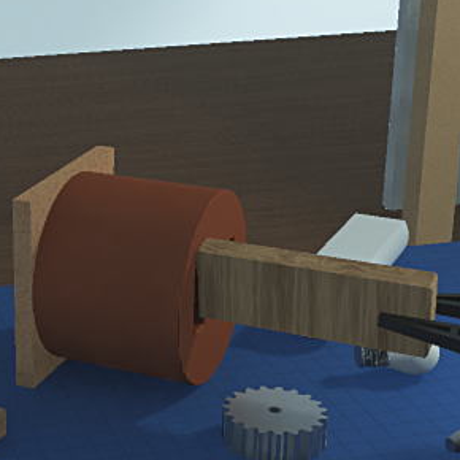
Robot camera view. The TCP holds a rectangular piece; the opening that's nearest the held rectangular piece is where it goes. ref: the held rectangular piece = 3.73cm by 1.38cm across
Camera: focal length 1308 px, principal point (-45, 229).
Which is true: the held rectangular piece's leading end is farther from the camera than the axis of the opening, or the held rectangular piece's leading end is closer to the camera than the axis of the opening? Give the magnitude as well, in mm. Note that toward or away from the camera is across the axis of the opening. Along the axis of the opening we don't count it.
Hard to tell from this view: probably between 10.0 mm closer and 1.0 mm farther. I'd look again from closer, or from another side.
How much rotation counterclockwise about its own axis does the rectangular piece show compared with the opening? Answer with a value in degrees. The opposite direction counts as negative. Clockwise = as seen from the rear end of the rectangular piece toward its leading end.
9
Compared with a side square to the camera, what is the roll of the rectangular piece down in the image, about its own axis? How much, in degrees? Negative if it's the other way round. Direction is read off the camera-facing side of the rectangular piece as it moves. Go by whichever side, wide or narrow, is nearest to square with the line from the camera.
33
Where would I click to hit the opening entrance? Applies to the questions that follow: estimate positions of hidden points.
(200, 293)
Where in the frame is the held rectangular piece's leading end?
(200, 276)
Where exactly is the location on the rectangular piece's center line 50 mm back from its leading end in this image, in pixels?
(302, 294)
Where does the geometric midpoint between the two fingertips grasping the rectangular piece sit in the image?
(384, 308)
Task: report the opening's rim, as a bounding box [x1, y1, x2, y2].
[193, 251, 206, 335]
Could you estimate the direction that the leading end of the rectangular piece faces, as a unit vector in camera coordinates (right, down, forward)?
[-0.87, -0.14, 0.48]
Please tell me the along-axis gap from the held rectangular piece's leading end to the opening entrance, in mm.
0.2 mm
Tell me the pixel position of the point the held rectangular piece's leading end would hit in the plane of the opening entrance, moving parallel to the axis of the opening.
(200, 276)
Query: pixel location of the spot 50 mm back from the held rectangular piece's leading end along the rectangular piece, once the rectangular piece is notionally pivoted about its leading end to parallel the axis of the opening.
(302, 294)
